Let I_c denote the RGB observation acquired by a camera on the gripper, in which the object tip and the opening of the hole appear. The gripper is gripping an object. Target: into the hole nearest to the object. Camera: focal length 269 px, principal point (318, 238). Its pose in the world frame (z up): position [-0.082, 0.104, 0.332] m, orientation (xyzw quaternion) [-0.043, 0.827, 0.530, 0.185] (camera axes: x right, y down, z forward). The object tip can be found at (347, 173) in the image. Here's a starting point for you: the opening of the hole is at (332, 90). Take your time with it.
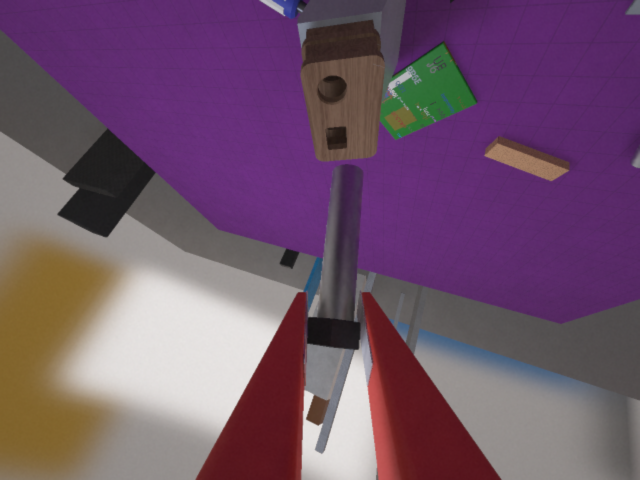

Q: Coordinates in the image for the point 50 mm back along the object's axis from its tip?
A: (340, 259)
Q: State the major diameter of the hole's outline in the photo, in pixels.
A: 29 px
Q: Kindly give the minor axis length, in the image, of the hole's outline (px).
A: 27 px
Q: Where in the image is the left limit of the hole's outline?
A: (318, 92)
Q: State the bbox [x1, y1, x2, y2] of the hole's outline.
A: [318, 76, 347, 103]
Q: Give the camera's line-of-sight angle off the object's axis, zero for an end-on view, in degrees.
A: 57°
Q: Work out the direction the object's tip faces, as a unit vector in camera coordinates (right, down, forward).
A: [0.11, -0.94, 0.33]
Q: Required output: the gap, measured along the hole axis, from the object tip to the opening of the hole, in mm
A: 57.5 mm
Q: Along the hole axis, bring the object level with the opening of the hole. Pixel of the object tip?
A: (343, 103)
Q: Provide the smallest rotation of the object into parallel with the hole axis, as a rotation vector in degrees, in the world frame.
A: [6, -7, 2]
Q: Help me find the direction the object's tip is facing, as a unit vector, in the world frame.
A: [0.23, -0.10, -0.97]
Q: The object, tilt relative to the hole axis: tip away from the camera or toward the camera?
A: toward
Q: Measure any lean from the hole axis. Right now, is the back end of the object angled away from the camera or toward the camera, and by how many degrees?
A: Away from the camera, 6 degrees
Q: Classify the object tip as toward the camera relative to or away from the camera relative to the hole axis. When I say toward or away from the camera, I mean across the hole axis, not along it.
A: away
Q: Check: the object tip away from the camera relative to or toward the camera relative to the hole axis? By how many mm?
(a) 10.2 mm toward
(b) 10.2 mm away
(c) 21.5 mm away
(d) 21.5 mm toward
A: b
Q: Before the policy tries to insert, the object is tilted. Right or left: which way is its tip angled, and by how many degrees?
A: Right, 7 degrees
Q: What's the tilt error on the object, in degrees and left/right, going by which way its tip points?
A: 7° right
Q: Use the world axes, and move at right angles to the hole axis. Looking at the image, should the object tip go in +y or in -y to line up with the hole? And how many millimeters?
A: -y, 10.3 mm
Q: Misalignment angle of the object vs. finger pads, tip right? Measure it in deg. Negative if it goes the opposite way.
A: 6
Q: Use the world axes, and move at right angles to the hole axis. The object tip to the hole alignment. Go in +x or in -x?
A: +x
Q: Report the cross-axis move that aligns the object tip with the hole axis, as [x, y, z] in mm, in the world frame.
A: [6.0, -10.3, 2.3]
